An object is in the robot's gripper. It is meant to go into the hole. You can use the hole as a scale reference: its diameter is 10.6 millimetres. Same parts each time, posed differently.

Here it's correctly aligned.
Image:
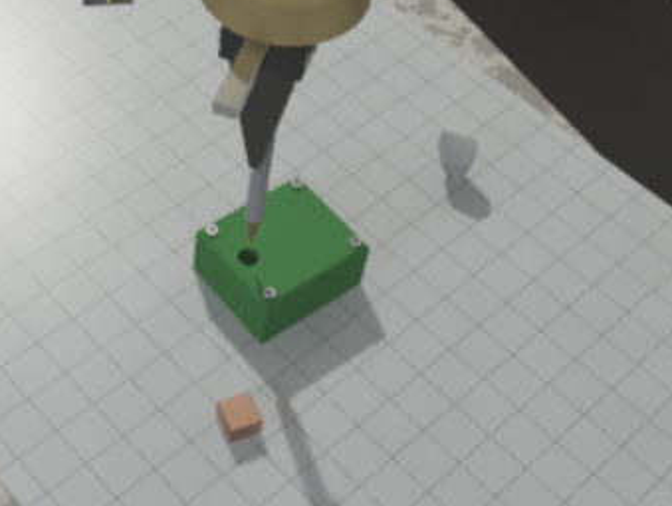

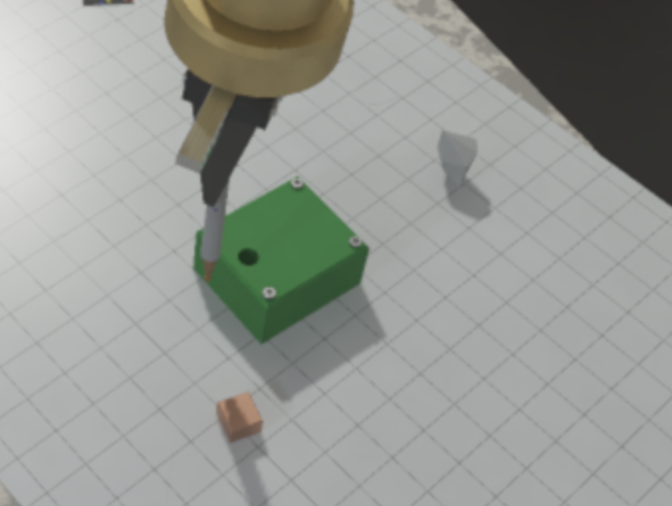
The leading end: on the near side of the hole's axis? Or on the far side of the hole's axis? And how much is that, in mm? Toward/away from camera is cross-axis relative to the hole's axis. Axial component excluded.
25.0 mm to the near side
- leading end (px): (207, 281)
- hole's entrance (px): (248, 256)
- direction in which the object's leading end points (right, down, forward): [-0.07, 0.68, 0.73]

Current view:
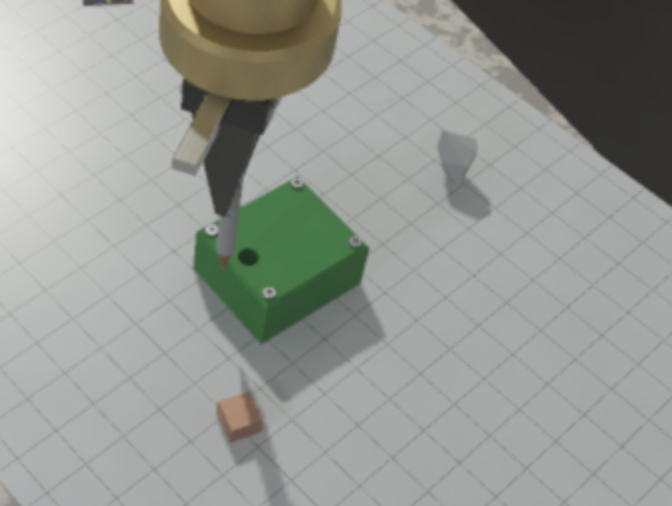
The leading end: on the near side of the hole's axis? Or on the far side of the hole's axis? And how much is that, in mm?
9.5 mm to the near side
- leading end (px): (224, 269)
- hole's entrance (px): (248, 256)
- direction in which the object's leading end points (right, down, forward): [-0.04, 0.56, 0.83]

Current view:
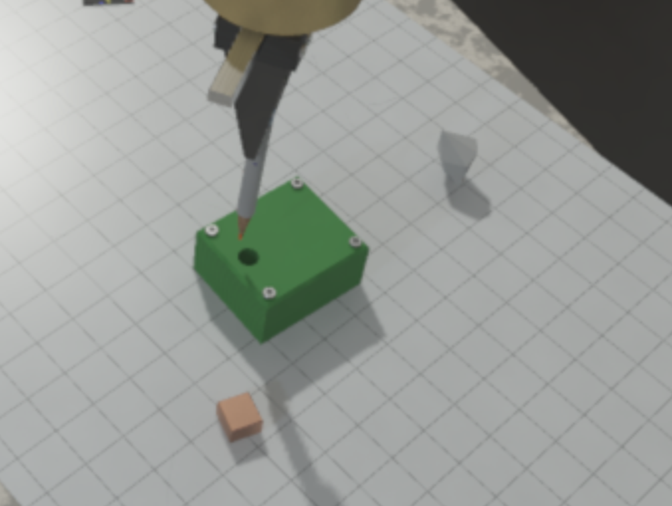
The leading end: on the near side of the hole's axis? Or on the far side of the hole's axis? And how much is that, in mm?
0.9 mm to the far side
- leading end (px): (240, 239)
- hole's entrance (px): (248, 256)
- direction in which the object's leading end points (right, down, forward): [-0.11, 0.70, 0.70]

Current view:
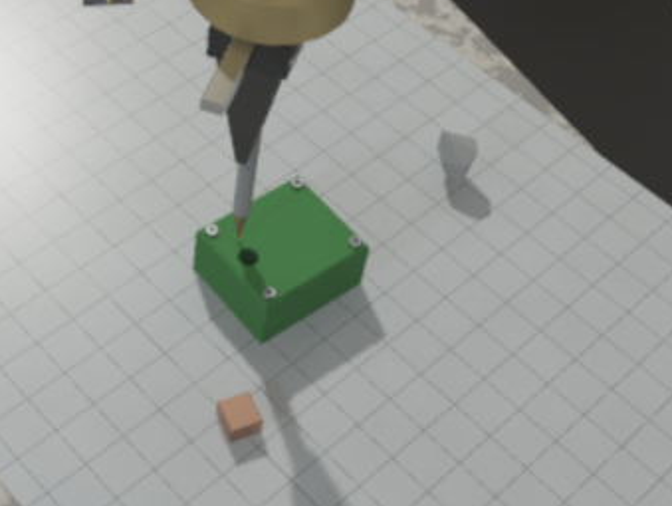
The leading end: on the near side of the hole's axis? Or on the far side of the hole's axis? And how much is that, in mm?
10.2 mm to the far side
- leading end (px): (238, 236)
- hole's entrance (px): (248, 256)
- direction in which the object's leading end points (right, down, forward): [-0.06, 0.66, 0.75]

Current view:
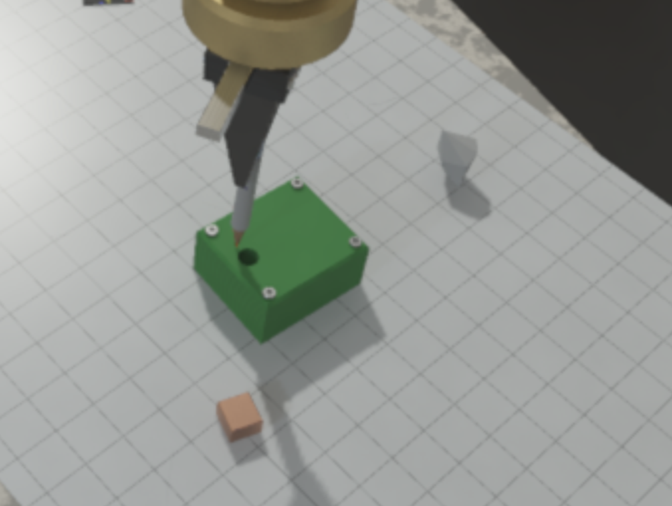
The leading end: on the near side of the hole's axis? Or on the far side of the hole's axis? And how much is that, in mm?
5.3 mm to the far side
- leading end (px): (236, 246)
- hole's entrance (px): (248, 256)
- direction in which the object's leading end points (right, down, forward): [-0.07, 0.58, 0.81]

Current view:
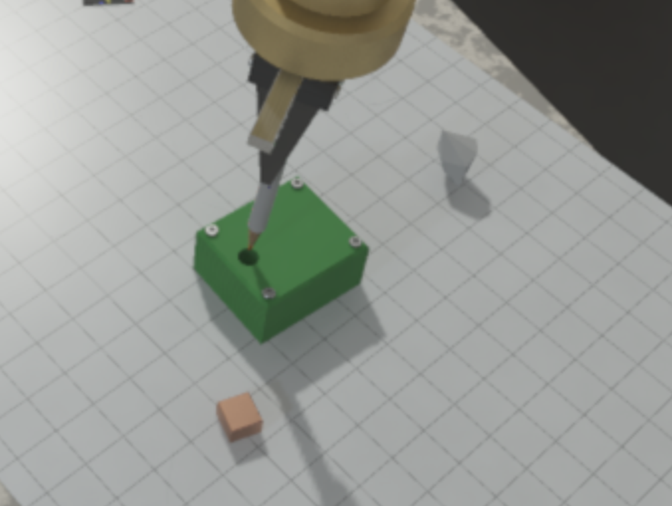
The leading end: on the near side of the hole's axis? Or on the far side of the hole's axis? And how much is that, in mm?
2.4 mm to the far side
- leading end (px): (249, 249)
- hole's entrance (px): (248, 256)
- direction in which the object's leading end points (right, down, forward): [-0.14, 0.61, 0.78]
